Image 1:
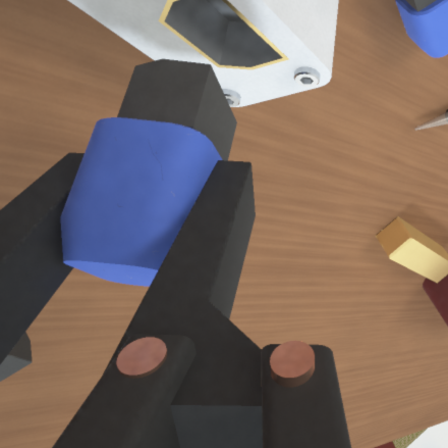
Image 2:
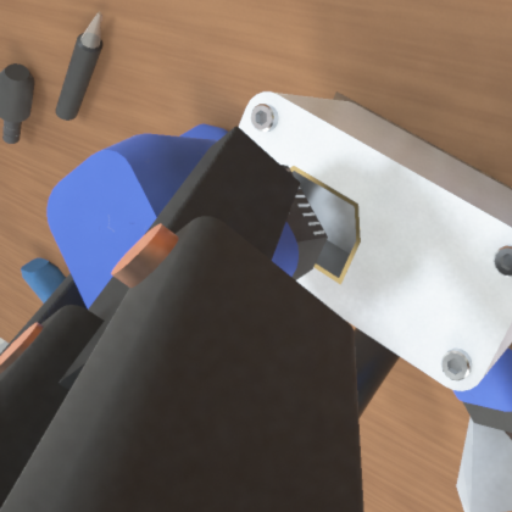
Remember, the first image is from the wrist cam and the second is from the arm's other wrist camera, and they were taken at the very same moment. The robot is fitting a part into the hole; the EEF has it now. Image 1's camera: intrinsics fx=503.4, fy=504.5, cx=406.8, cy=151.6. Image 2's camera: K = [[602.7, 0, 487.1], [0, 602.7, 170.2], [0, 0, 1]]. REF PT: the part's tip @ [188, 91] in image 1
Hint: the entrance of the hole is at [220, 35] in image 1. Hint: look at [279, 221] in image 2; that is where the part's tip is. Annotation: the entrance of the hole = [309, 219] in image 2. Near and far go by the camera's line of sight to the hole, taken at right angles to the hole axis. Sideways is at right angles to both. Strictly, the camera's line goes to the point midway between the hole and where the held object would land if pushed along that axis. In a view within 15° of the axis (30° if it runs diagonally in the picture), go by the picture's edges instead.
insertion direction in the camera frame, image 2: [0.30, -0.05, 0.95]

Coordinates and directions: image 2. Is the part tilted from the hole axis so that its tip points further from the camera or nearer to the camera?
further

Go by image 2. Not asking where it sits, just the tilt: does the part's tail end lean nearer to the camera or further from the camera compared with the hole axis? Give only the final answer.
nearer

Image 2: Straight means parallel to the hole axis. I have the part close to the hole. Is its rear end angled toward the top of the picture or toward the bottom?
Top

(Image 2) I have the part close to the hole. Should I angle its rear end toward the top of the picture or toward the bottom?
Bottom
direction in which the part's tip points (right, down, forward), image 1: [0.07, -0.91, 0.42]
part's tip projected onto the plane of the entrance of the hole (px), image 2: [323, 212]

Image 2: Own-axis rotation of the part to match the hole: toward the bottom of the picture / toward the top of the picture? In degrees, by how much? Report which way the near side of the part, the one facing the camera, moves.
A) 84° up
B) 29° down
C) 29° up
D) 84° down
C
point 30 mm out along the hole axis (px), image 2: [200, 243]

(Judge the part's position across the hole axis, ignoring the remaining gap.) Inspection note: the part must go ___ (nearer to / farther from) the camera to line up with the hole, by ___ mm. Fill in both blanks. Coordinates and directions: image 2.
Farther from, 3 mm

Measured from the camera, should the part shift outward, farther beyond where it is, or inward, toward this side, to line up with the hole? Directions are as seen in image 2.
Outward
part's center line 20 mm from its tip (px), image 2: [199, 229]
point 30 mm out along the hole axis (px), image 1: [191, 167]
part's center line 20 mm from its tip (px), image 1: [159, 188]
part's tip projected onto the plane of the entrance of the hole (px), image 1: [202, 33]
